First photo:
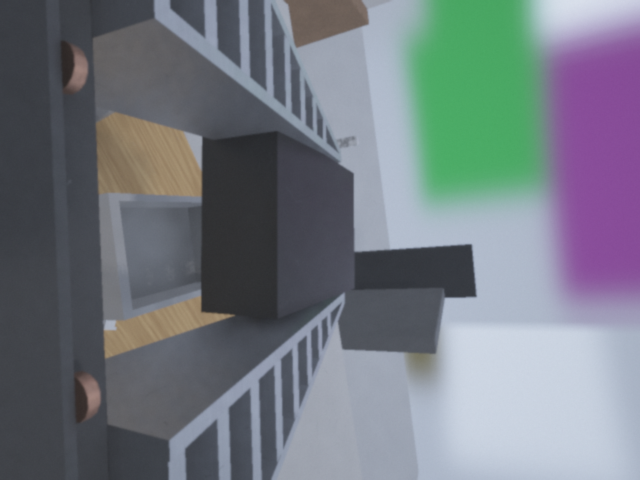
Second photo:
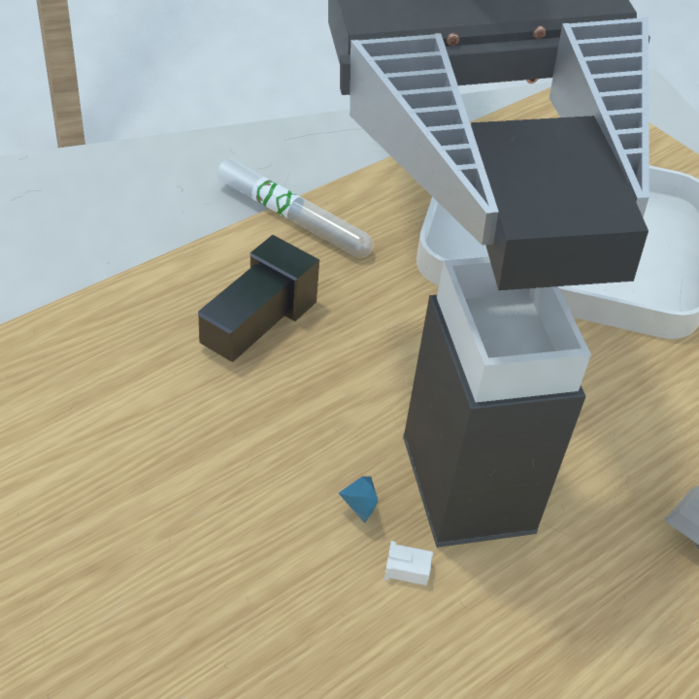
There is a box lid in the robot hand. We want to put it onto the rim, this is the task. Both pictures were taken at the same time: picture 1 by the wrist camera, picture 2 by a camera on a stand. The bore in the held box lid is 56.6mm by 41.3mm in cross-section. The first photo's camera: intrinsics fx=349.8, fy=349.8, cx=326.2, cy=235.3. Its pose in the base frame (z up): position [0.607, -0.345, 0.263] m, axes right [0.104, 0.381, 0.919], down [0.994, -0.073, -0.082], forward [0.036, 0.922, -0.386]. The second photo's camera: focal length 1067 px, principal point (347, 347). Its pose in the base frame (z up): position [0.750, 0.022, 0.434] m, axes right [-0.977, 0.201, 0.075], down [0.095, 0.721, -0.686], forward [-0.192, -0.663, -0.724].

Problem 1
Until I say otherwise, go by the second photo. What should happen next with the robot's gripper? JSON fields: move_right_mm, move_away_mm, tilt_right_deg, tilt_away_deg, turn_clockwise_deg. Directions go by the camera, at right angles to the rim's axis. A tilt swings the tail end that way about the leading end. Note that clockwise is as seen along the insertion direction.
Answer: {"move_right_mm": -3.0, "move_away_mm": -3.1, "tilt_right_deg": 3, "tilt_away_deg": 3, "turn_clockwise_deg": -5}

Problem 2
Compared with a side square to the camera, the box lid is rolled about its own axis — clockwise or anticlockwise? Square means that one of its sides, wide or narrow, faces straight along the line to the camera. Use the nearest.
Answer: anticlockwise

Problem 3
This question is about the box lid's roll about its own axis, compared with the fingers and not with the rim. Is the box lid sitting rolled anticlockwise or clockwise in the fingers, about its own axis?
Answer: clockwise

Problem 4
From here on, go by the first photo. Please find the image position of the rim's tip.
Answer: (183, 247)

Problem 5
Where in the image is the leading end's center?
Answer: (263, 228)

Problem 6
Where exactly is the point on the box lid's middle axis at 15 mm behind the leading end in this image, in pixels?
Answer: (303, 227)

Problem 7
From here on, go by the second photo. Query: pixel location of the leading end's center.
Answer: (545, 225)

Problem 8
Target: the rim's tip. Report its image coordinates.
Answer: (514, 305)

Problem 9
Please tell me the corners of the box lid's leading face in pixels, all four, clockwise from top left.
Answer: (465, 173), (586, 166), (633, 282), (498, 291)

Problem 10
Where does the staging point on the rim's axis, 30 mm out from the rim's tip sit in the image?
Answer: (530, 245)

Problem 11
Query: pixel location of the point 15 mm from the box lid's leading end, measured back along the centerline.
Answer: (551, 192)

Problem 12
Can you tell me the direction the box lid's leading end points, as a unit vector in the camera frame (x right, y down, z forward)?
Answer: [-0.01, 0.67, 0.75]

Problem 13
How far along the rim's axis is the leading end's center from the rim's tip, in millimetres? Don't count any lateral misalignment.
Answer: 38 mm

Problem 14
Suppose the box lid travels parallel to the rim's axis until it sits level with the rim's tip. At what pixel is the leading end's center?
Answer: (524, 302)

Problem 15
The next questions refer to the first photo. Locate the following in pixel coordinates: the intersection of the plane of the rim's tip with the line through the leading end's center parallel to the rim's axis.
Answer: (179, 237)
